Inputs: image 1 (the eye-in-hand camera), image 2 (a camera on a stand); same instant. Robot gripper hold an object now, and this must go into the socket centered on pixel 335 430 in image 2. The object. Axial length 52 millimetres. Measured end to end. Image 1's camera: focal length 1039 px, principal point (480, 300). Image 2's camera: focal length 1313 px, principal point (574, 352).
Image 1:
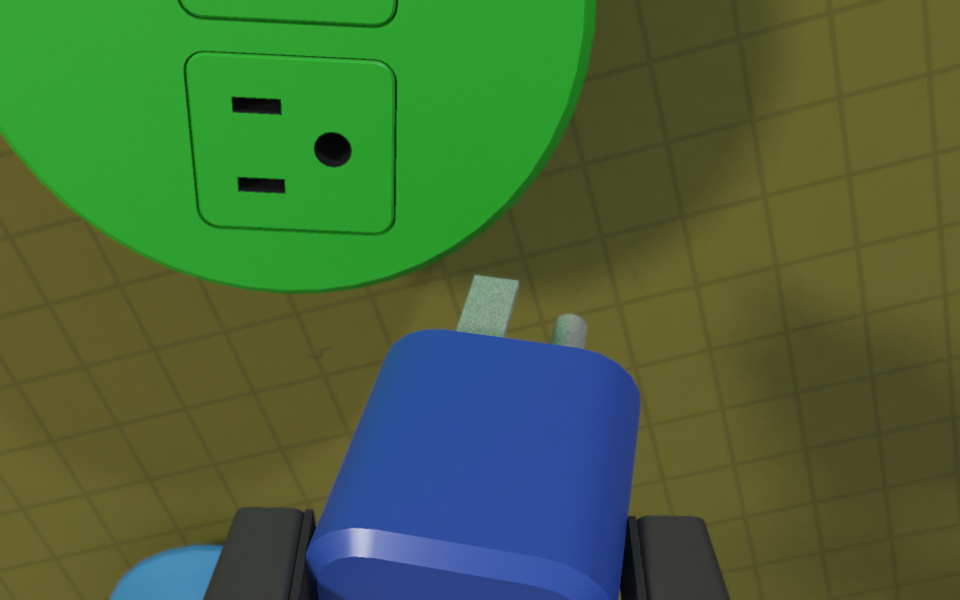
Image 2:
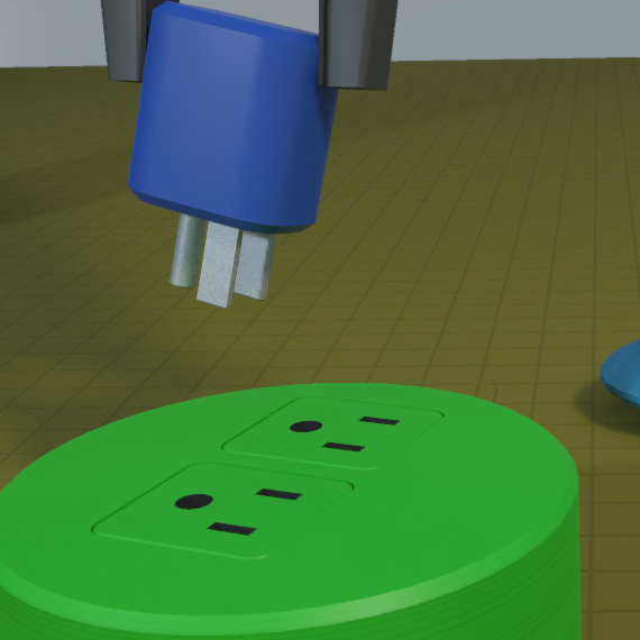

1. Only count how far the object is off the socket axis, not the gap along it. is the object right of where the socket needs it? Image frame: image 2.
no

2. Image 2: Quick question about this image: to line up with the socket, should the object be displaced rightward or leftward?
It should be displaced rightward.

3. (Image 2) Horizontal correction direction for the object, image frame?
right

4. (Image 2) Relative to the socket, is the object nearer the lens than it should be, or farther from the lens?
Farther

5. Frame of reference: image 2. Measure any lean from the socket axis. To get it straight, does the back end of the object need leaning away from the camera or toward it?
Toward the camera

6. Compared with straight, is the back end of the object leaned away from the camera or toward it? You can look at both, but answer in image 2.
Away from the camera

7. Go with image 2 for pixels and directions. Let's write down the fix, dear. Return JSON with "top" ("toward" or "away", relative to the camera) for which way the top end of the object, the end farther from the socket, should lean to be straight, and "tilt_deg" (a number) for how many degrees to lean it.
{"top": "toward", "tilt_deg": 2}

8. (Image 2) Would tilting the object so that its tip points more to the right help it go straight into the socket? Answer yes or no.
yes

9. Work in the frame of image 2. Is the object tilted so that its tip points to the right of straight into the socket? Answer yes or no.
no
